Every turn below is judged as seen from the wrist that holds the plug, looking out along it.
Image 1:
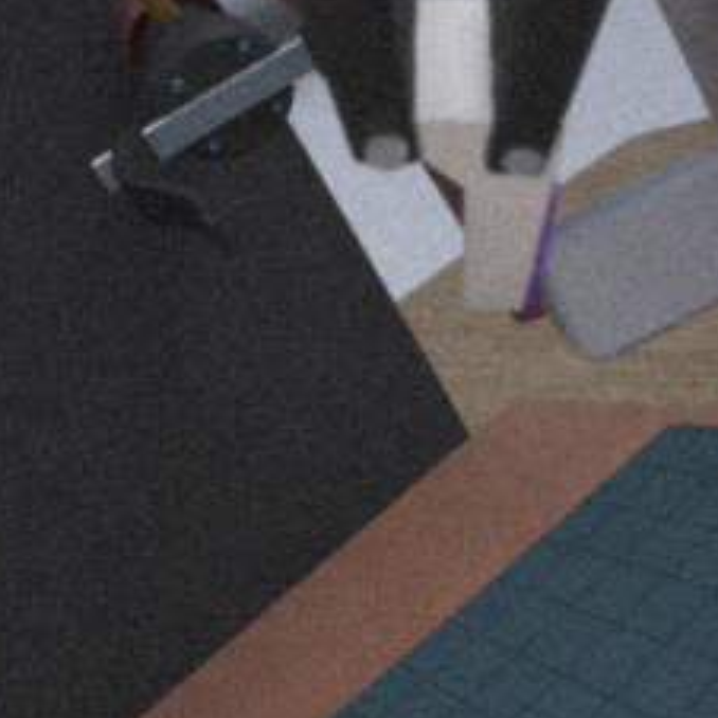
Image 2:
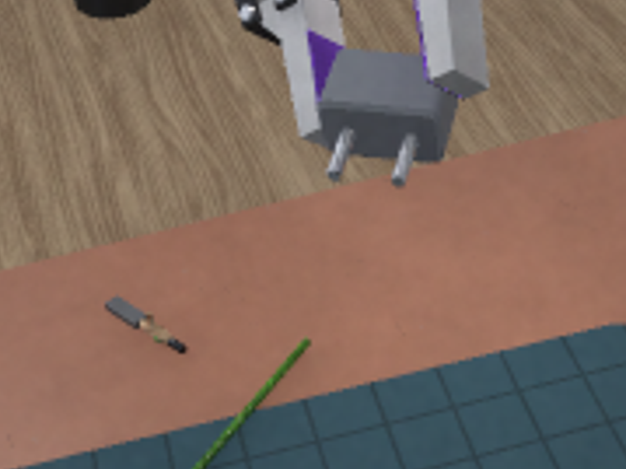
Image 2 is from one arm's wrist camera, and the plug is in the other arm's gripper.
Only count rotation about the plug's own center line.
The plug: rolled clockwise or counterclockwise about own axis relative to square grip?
Counterclockwise
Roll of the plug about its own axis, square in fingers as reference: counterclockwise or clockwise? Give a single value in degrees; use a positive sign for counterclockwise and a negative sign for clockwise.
30
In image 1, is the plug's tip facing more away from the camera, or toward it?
Away
